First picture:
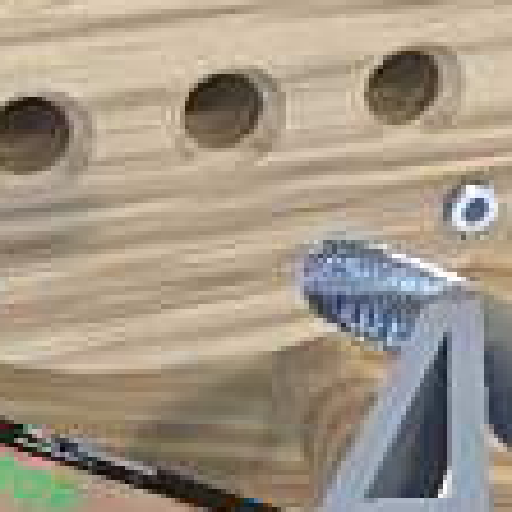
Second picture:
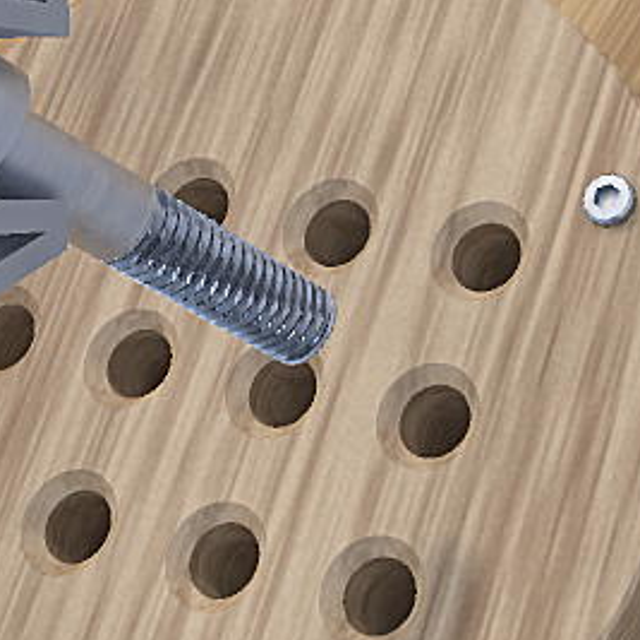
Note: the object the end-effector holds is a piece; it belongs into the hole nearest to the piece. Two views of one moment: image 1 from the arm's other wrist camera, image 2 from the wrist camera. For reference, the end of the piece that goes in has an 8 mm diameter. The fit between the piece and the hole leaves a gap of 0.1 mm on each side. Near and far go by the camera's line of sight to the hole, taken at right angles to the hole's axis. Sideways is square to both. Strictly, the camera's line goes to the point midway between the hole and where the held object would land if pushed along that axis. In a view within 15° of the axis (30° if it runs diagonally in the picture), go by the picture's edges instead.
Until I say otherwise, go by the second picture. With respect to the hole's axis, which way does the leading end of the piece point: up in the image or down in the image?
down

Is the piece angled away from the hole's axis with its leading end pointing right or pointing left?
right

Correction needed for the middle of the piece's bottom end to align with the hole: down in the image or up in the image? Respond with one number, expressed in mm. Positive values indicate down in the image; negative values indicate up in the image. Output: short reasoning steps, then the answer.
Leading end at (307, 328), hole at (427, 416)
Gap along the axis ≈ 28.2 mm
Pushed straight in, it lands at (427, 415)
Its miss has a component of 0.8 px up in the image
Scale that way ≈ 9.14 px/mm
Offset = 0.8 / 9.14 = 0.1 mm
Answer: 0.1
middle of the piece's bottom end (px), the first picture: (339, 277)
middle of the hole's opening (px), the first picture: (228, 120)
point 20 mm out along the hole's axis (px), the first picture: (304, 228)
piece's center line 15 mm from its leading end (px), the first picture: (418, 313)
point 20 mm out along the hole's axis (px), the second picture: (345, 357)
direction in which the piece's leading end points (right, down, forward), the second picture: [0.54, 0.47, 0.69]
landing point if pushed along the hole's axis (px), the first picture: (229, 120)

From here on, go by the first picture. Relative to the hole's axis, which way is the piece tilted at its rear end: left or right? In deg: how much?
13° right

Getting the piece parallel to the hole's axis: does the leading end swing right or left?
right
